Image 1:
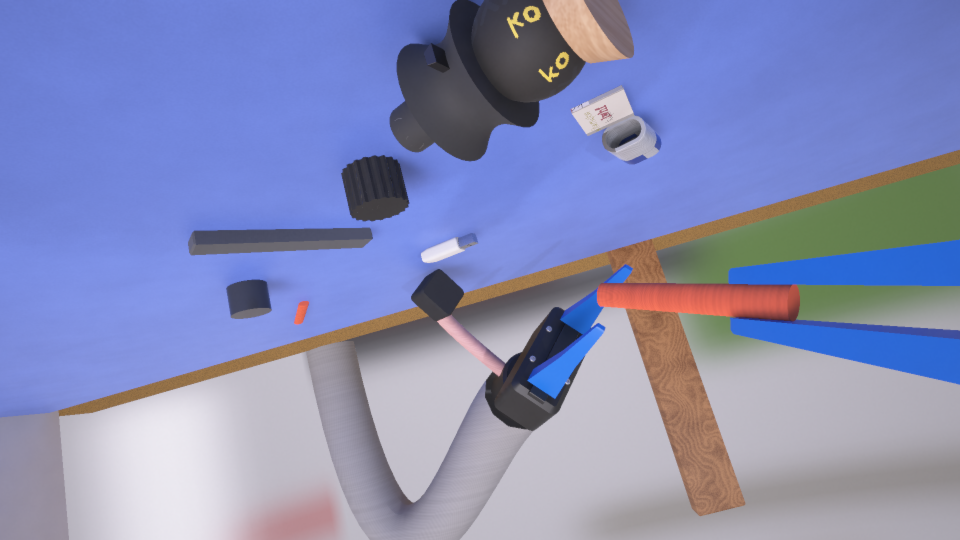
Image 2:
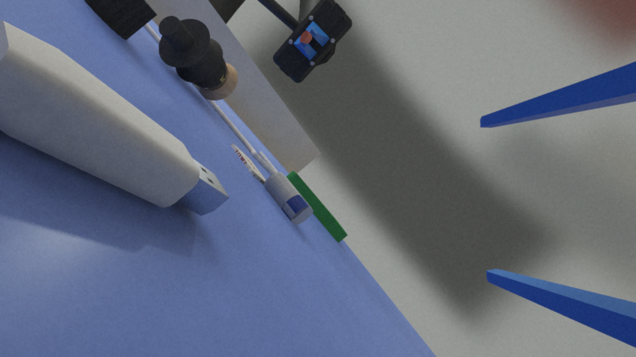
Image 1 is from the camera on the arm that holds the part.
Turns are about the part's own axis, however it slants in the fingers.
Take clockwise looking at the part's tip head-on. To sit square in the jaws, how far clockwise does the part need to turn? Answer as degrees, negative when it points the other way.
6.7
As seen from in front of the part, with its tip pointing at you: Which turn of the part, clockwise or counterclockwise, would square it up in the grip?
clockwise
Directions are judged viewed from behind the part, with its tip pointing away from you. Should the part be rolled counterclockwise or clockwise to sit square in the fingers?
counterclockwise
